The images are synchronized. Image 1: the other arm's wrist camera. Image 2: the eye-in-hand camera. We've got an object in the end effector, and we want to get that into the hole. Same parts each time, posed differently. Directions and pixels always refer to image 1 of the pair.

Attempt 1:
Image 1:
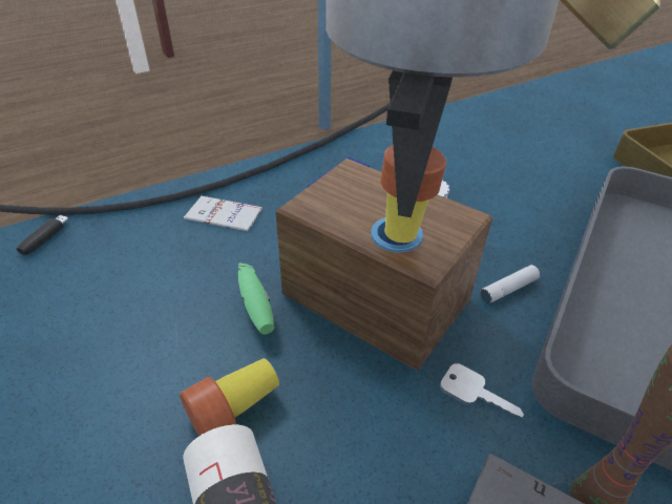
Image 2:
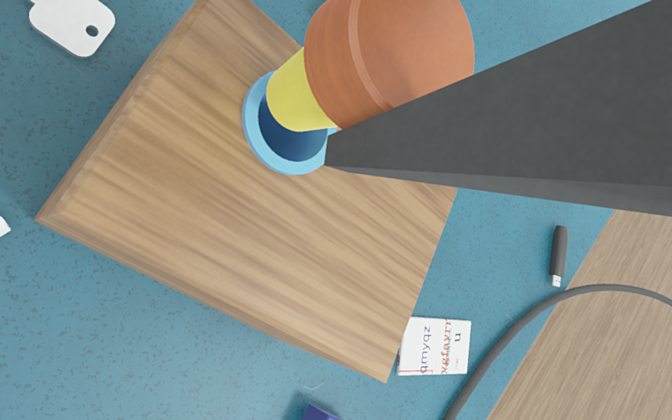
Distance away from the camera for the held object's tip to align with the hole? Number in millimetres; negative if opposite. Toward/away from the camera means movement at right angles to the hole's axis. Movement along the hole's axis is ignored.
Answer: 4.9

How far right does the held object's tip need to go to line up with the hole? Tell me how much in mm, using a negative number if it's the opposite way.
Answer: -2.0
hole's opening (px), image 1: (397, 232)
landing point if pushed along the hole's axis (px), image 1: (400, 238)

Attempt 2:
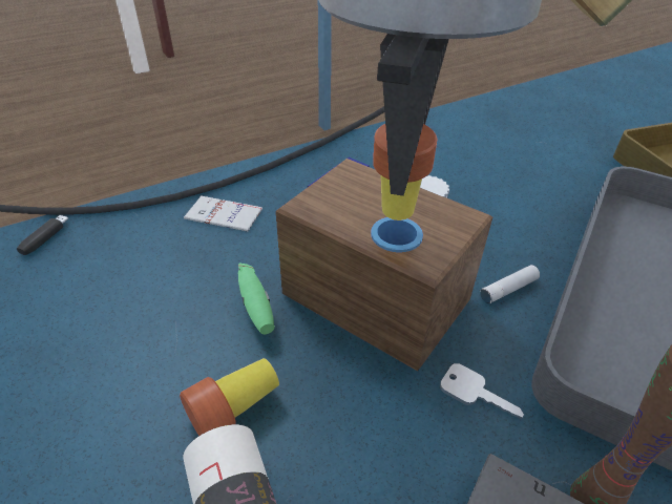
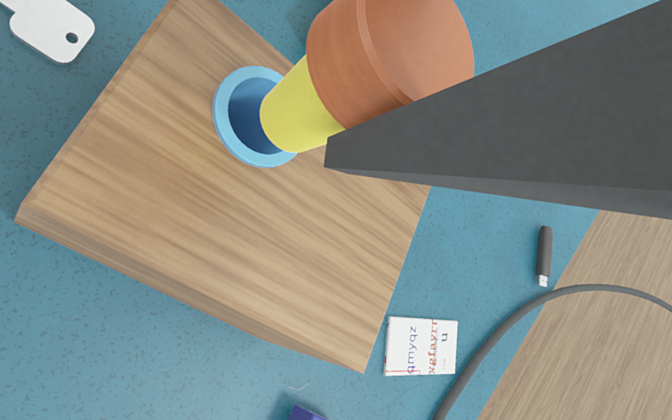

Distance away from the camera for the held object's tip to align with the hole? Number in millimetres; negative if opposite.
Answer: -4.0

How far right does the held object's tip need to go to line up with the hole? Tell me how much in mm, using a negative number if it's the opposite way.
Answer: 1.0
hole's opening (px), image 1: (397, 232)
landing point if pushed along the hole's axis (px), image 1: (395, 227)
